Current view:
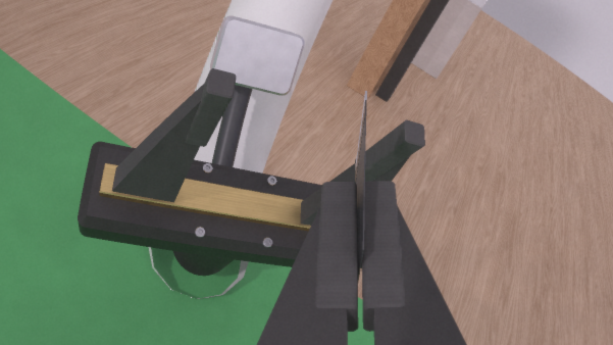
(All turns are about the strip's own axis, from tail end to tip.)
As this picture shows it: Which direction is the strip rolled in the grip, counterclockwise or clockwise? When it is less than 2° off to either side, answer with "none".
clockwise
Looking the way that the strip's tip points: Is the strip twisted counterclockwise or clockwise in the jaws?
clockwise
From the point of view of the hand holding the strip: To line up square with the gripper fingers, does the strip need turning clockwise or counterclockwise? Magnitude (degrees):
counterclockwise, 6°
